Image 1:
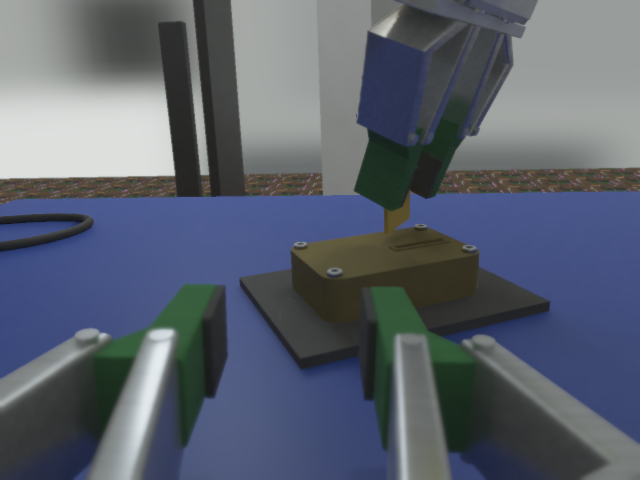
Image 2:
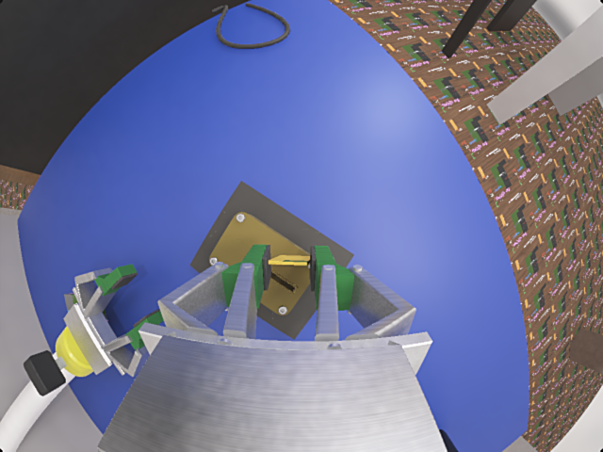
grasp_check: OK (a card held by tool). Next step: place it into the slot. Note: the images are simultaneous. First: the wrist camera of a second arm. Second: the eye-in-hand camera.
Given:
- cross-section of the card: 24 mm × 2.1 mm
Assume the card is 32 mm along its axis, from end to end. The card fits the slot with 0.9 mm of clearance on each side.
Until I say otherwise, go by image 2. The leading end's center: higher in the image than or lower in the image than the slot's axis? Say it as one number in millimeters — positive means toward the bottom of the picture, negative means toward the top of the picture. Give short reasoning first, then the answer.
Leading end at (296, 257), slot at (279, 280)
Gap along the axis ≈ 2.6 mm
Pushed straight in, it lands at (296, 256)
Its miss has a component of 23.9 px toward the top of the picture
Scale that way ≈ 1.32 px/mm
Offset = 23.9 / 1.32 = 18.1 mm
=> -18.1
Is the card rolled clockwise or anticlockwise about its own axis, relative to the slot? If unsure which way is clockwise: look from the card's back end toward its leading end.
Anticlockwise
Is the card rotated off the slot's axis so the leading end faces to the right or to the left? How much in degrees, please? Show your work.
Leading end at (296, 257)
30 mm back along its center line: (287, 262)
If it were straight, that would be at (292, 261)
The difference has a component of 5.1 px to the left
At about 1.65 px/mm, that's 5.1 / 1.65 = 3.1 mm
Its back end leans asin(3.1 / 30) = 6° that way, so its leading end points to the right
=> 6° right
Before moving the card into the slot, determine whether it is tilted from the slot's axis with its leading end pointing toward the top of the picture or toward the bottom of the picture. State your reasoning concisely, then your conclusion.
Leading end at (296, 257)
30 mm back along its center line: (287, 262)
If it were straight, that would be at (292, 261)
The difference has a component of 1.5 px toward the bottom of the picture
At about 1.64 px/mm, that's 1.5 / 1.64 = 0.9 mm
Its back end leans asin(0.9 / 30) = 2° that way, so its leading end points toward the top of the picture
=> Up
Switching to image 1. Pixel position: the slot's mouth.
(419, 242)
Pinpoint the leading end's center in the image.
(397, 226)
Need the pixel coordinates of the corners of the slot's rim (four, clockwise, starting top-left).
(393, 245), (440, 238), (444, 240), (397, 248)
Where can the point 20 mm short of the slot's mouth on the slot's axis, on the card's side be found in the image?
(420, 201)
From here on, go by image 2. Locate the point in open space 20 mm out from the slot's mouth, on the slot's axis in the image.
(275, 285)
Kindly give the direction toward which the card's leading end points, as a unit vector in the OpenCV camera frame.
[0.15, 0.02, 0.99]
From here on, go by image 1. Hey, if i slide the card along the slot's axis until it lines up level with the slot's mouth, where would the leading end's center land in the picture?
(397, 231)
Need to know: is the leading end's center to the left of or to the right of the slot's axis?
Left
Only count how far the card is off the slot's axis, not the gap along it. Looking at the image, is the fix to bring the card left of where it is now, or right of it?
The fix is to bring it right.
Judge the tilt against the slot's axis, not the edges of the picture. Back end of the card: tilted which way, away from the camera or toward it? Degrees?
Toward the camera, 6°
